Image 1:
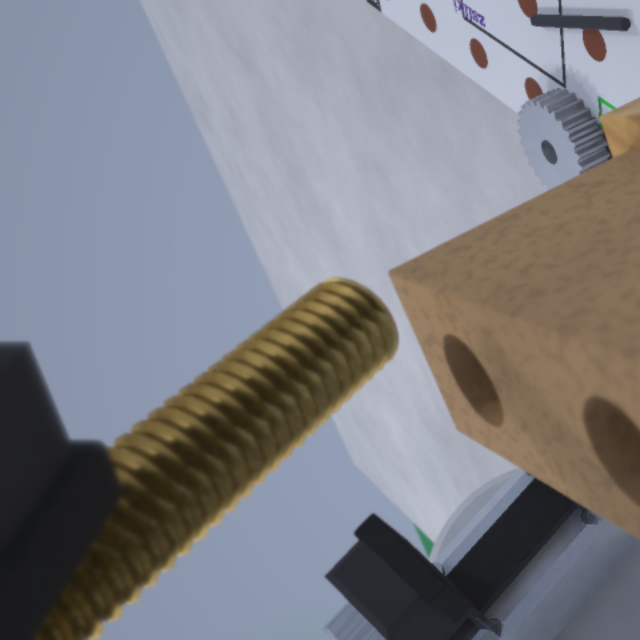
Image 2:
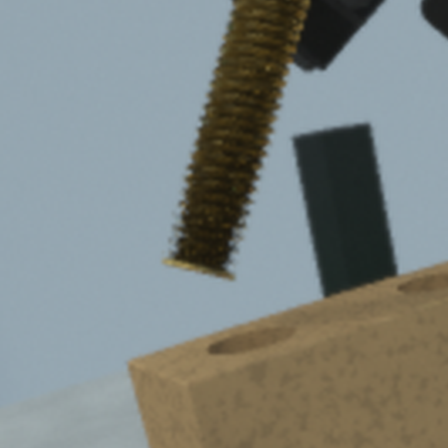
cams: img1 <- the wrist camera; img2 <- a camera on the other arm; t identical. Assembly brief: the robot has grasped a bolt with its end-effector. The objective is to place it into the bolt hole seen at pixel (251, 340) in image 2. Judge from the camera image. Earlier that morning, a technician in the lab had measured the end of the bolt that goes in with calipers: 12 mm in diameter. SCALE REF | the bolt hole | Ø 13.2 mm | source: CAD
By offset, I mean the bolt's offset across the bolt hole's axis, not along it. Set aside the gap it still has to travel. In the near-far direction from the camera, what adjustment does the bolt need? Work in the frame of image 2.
Move it nearer the camera.

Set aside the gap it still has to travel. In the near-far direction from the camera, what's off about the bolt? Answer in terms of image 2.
It's too far from the camera.

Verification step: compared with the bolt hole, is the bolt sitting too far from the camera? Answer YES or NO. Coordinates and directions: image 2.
YES

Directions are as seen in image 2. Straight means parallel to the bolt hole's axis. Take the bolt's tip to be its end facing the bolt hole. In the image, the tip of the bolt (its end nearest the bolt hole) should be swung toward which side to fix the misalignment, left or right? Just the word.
right

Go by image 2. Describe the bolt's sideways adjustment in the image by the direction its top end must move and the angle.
Left, 26°

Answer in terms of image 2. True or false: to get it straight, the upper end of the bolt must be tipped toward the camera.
True

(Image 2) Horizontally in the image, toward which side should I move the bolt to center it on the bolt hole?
The right.
